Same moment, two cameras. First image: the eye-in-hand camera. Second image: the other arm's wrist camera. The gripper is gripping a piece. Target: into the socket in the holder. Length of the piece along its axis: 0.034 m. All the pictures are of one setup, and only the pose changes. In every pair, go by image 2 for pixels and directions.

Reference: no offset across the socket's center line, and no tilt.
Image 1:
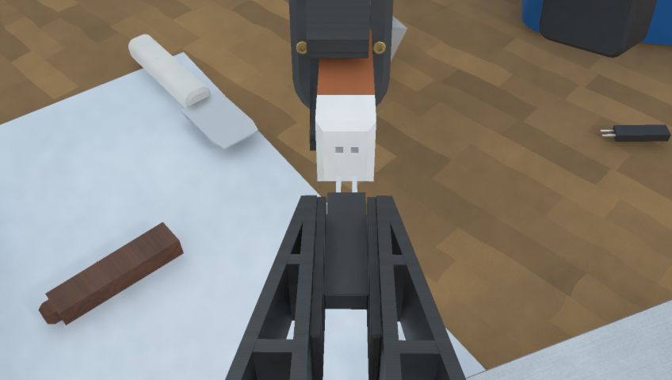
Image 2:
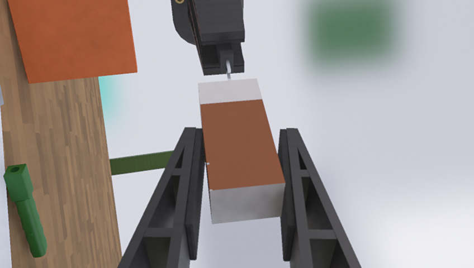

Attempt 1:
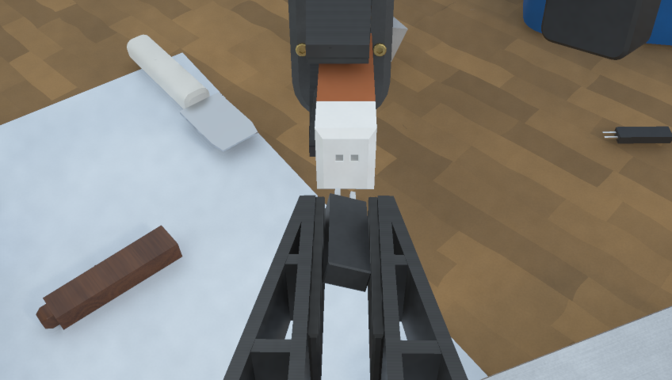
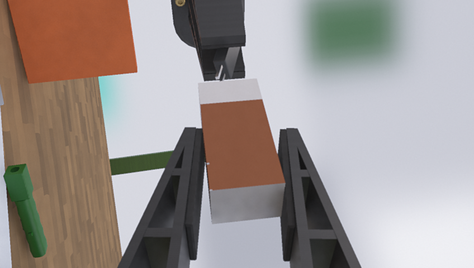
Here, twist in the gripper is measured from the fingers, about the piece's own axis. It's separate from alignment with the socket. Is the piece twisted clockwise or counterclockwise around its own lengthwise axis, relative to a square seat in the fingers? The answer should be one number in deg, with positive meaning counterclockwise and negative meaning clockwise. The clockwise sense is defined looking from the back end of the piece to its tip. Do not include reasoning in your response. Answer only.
-15

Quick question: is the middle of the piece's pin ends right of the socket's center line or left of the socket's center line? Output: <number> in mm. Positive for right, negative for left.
-4.0
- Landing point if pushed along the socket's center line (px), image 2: [220, 95]
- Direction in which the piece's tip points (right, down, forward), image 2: [-0.16, 0.69, -0.70]

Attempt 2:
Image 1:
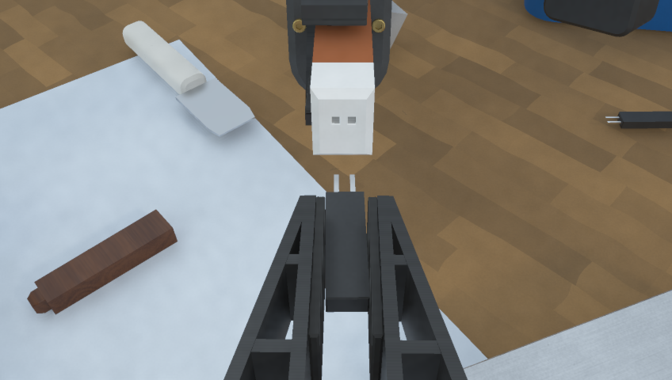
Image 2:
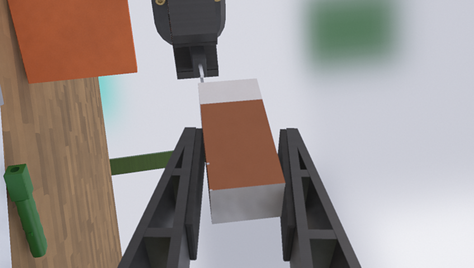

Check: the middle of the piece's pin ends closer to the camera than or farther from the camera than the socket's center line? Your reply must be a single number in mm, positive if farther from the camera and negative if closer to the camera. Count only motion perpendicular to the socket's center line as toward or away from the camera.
-1.1

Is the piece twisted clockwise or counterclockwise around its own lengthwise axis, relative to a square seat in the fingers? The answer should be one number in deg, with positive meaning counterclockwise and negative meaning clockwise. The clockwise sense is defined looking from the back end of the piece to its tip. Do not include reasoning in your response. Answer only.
0

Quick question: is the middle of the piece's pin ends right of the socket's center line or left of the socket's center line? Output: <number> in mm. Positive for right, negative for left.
-9.2
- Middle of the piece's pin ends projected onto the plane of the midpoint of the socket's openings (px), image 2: [204, 95]
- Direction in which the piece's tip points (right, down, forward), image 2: [0.17, 0.70, -0.70]

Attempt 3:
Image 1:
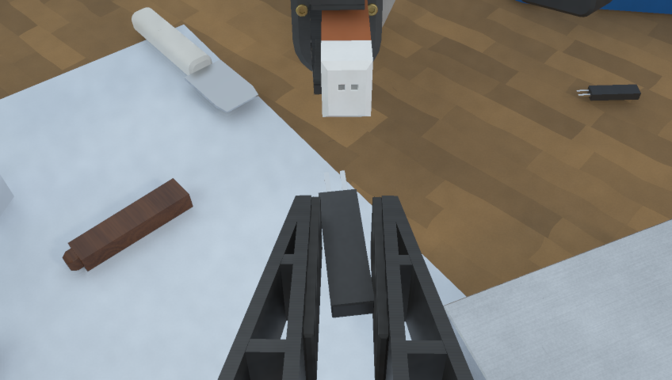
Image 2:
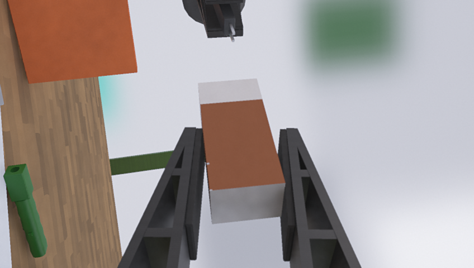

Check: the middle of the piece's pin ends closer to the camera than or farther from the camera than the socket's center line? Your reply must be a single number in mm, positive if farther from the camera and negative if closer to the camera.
4.7

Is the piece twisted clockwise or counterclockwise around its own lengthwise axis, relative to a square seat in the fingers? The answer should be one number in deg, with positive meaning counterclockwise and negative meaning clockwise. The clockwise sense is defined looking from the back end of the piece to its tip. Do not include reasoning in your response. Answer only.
1

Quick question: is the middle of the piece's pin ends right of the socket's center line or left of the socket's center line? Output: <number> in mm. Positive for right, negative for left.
4.4
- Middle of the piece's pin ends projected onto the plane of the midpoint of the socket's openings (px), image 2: [248, 101]
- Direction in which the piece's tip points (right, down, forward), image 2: [0.23, 0.74, -0.63]

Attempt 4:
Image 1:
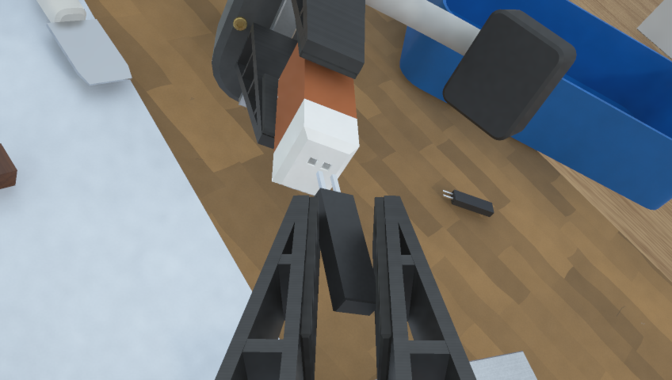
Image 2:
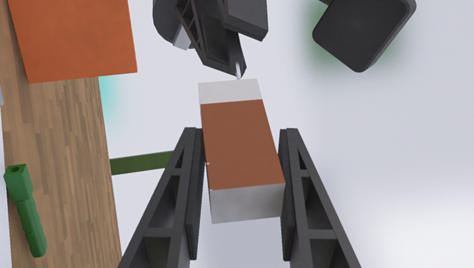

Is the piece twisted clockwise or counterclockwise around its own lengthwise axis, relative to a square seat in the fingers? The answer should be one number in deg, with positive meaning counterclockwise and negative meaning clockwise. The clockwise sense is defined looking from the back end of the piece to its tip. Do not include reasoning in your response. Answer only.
-29

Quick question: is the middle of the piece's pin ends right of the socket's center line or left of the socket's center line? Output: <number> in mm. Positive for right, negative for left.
2.9
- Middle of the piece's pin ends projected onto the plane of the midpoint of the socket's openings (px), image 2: [241, 92]
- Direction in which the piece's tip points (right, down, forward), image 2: [0.13, 0.80, -0.59]

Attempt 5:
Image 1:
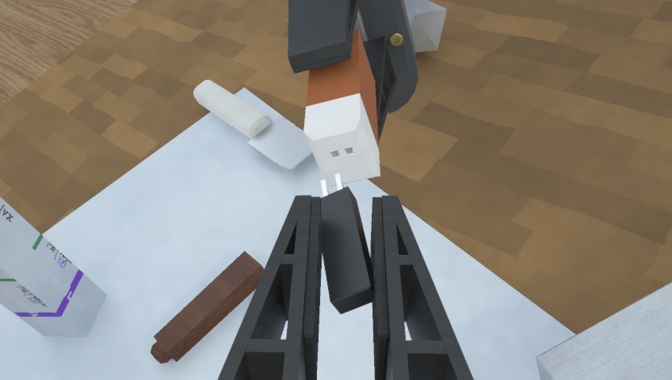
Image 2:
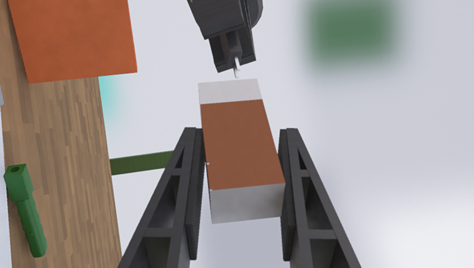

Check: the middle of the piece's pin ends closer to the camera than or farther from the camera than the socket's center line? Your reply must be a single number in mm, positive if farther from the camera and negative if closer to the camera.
1.9

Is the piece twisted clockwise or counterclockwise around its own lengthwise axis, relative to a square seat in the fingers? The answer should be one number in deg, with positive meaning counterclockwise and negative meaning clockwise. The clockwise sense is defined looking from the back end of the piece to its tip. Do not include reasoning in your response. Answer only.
24

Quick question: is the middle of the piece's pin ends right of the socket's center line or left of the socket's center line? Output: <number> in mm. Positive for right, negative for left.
3.0
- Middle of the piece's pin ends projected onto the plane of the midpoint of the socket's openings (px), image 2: [242, 95]
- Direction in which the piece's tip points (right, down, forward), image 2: [0.17, 0.78, -0.60]
